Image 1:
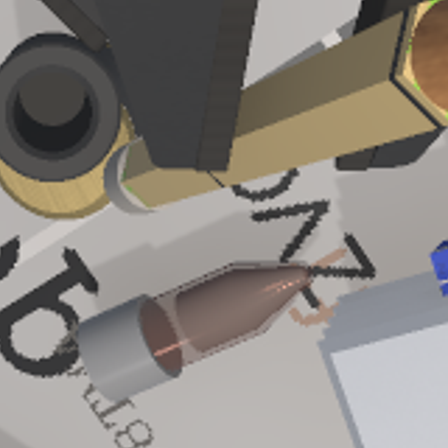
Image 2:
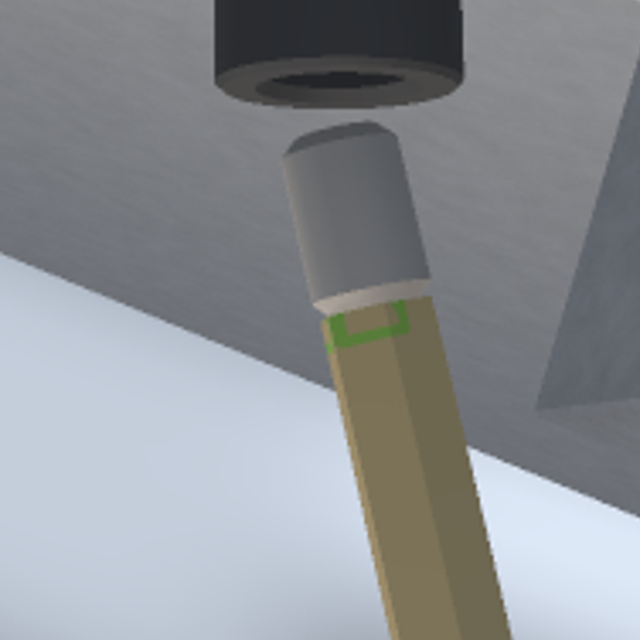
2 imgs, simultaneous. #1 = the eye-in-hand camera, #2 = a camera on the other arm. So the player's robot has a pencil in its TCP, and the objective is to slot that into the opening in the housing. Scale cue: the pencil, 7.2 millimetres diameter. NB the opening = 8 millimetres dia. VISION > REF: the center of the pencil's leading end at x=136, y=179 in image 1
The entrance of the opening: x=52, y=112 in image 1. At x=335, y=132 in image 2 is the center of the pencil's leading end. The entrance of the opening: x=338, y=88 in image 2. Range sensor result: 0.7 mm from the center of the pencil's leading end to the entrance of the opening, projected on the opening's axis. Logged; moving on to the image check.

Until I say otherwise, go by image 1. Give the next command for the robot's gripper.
Tilt the pencil's rear end 8° left and 9° down in the image, pivoting on its leading end. Shift the pencil 0.0085 m left and 0.0065 m up in the image. Then guide it straight in.
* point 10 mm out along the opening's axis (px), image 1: x=52, y=119
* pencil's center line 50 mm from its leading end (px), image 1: x=253, y=135
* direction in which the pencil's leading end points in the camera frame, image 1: [-0.13, -0.05, 0.99]
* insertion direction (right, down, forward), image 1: [0.00, -0.21, 0.98]
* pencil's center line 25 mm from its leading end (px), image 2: x=431, y=554
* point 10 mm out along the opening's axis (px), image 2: x=342, y=267
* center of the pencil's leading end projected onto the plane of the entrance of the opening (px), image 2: x=335, y=121
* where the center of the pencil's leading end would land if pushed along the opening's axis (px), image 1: x=136, y=178
